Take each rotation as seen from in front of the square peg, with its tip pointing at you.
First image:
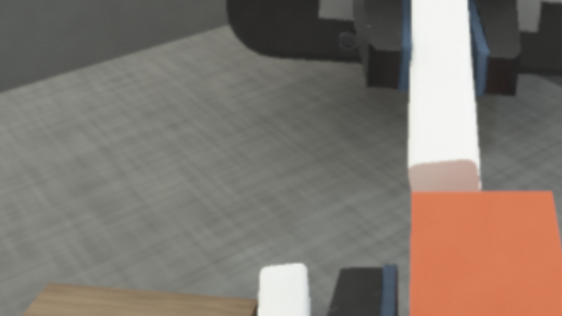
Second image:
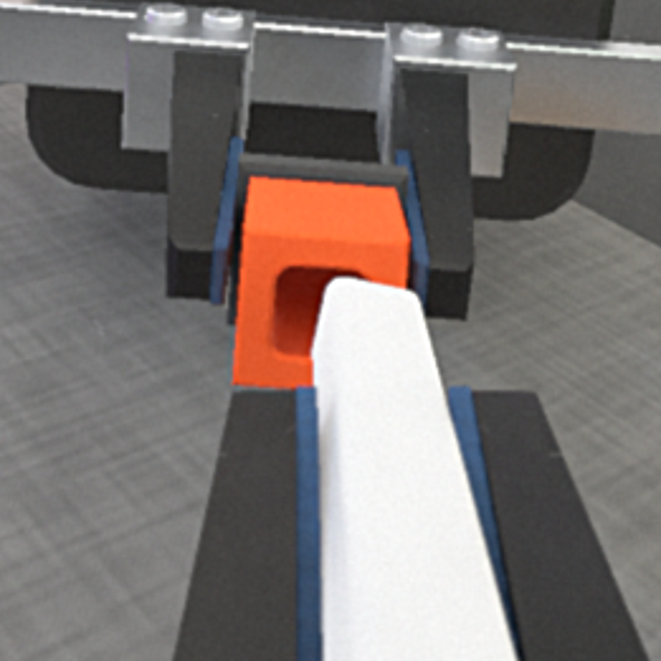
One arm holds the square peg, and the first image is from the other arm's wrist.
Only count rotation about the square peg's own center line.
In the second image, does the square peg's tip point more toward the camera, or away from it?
away

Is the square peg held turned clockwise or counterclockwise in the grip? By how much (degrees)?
counterclockwise, 12°

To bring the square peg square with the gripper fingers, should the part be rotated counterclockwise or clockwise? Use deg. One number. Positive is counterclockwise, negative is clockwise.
-12
